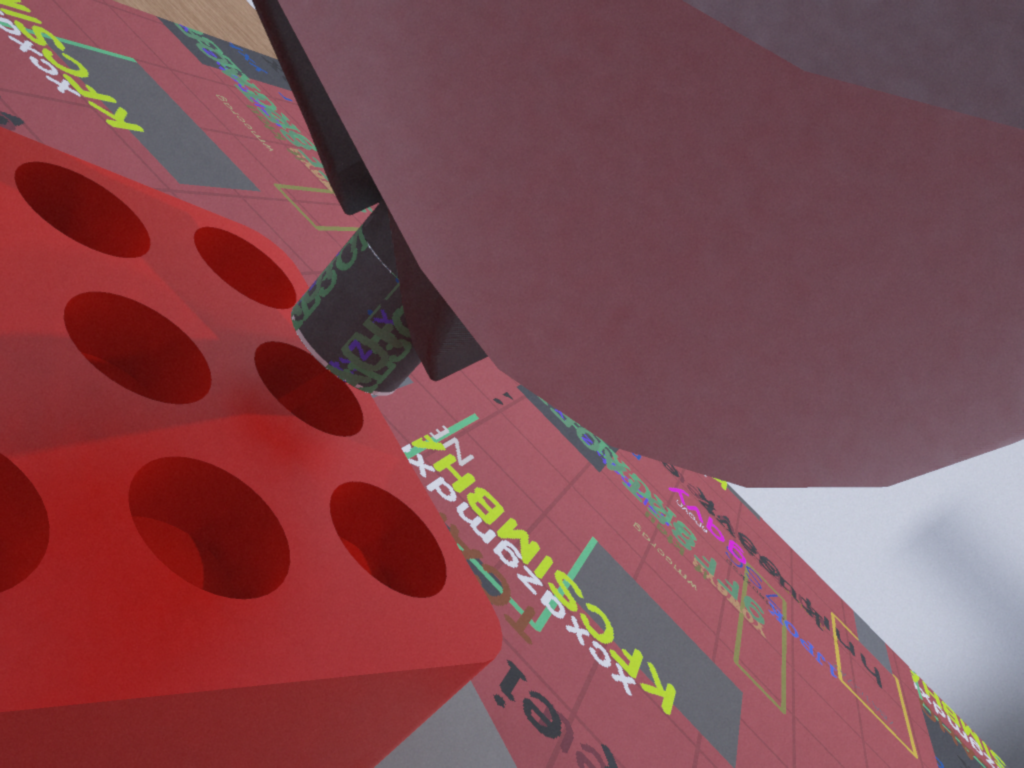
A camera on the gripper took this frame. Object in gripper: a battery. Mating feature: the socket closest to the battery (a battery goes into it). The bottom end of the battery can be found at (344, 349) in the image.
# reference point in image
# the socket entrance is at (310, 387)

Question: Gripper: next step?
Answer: It's lined up and straight, so slide it straight in.

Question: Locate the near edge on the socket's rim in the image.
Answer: (289, 411)

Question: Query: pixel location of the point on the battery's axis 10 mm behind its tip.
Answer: (375, 314)

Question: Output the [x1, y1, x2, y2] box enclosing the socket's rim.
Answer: [254, 341, 363, 436]

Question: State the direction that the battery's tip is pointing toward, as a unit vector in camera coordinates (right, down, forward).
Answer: [-0.66, 0.69, 0.30]

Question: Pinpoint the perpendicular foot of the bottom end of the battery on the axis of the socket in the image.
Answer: (344, 349)

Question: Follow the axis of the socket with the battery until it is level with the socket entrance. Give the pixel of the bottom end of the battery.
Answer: (311, 387)
